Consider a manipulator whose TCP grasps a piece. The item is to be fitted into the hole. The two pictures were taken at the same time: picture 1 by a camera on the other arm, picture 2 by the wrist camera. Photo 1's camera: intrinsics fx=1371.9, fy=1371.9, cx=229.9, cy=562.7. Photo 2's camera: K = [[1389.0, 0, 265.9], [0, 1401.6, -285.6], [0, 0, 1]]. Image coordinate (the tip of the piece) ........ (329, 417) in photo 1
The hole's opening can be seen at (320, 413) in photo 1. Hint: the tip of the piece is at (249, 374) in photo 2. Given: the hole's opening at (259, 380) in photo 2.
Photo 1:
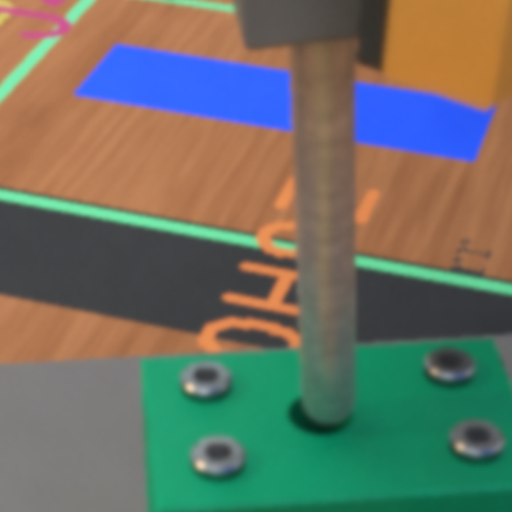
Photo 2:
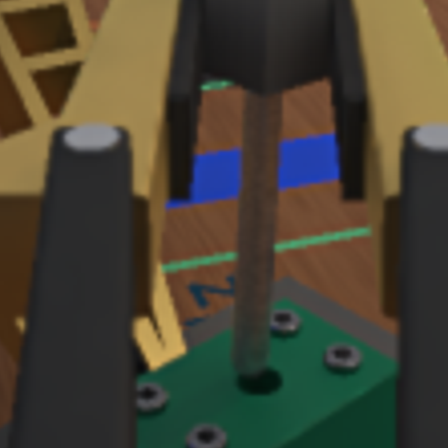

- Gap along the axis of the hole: 0.5 mm
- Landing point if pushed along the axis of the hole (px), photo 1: (328, 422)

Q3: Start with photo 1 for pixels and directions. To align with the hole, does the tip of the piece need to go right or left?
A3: Left

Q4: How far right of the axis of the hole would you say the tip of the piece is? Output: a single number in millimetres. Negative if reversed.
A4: 0.8
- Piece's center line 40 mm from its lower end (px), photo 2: (266, 41)
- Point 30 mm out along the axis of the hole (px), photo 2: (259, 138)

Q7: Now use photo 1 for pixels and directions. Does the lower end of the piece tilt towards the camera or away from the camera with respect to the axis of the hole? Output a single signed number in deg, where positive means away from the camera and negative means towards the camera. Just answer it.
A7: 1.5
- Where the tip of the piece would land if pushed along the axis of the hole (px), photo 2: (249, 378)
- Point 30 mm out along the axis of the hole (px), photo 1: (344, 85)
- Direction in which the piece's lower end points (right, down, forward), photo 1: [0.07, 0.69, 0.72]
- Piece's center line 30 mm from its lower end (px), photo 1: (322, 90)

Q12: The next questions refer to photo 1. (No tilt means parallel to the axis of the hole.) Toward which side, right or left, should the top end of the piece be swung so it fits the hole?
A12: right
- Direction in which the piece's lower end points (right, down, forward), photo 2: [-0.05, 1.00, 0.08]

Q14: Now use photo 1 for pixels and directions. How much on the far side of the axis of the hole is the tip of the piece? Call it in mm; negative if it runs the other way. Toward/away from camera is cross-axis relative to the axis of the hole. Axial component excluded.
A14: -1.0

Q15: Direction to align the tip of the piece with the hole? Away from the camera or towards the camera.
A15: Away

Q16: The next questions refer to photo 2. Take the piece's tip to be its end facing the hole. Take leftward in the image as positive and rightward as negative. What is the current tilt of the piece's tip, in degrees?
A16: 2.9°

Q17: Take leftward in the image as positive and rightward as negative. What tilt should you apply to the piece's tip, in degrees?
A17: -2.9°

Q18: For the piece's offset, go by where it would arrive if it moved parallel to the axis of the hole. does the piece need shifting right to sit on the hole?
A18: yes

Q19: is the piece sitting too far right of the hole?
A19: no
